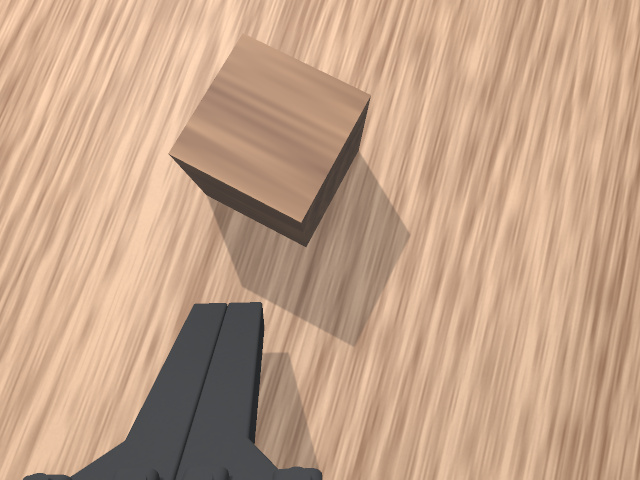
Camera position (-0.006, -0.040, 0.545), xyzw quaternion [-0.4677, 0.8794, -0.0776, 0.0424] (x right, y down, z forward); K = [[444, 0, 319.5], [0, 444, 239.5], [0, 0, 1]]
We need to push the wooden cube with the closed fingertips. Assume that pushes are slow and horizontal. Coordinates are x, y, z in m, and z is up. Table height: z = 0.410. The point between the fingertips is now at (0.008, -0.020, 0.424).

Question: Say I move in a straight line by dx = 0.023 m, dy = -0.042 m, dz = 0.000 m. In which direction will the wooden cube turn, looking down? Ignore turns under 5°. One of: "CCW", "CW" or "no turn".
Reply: CCW
